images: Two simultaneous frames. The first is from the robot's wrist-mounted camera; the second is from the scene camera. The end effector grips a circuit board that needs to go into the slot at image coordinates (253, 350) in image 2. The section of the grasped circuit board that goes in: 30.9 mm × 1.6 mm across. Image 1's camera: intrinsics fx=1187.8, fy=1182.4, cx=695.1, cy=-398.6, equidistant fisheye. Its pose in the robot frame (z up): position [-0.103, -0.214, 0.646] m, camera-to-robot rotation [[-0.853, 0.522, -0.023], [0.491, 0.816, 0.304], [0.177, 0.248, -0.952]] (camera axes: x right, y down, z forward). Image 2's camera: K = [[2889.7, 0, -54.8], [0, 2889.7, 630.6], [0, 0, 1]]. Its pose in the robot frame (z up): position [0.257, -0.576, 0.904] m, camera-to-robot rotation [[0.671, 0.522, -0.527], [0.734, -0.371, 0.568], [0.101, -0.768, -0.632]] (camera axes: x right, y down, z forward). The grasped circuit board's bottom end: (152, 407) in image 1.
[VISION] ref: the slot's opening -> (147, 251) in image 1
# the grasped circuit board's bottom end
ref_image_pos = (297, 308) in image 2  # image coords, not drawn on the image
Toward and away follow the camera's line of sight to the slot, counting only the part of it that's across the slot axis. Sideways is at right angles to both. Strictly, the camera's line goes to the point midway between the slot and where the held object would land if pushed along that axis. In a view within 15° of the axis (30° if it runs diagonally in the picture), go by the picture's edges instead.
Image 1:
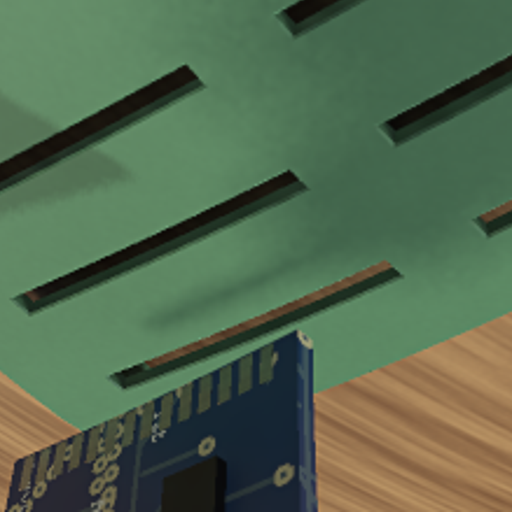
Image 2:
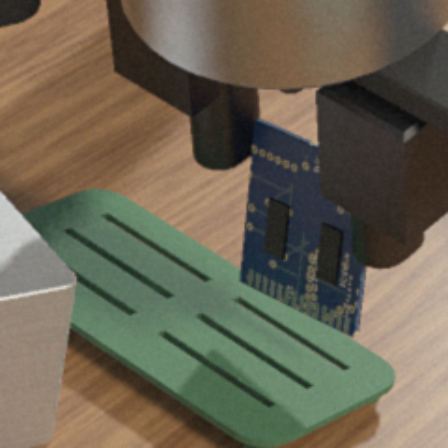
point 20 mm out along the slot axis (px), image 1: (97, 452)
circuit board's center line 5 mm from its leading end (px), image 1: (147, 455)
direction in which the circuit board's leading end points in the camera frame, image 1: [-0.26, -0.19, 0.95]
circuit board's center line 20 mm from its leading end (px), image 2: (307, 220)
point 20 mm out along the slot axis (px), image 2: (270, 267)
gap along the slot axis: 9.8 mm
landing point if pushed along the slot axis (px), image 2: (289, 348)
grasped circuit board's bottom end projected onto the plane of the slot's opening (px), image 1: (171, 316)

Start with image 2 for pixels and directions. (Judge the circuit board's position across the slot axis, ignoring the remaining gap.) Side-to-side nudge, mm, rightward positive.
-7.1 mm

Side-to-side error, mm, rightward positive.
7.1 mm

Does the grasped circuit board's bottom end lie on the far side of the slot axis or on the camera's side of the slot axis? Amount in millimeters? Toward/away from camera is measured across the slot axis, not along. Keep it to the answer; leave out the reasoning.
3.2 mm to the far side

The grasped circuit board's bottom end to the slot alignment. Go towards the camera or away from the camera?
towards

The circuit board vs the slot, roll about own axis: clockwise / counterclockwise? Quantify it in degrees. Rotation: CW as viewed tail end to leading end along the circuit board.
0°

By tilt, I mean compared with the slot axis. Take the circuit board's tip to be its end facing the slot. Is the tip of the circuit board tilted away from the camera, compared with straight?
No

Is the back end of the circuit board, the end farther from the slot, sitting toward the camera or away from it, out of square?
Away from it

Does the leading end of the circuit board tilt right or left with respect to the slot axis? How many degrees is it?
5° right

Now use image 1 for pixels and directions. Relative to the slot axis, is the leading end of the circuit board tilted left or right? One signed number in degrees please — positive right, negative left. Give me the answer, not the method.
-3

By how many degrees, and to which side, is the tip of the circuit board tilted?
3° to the left
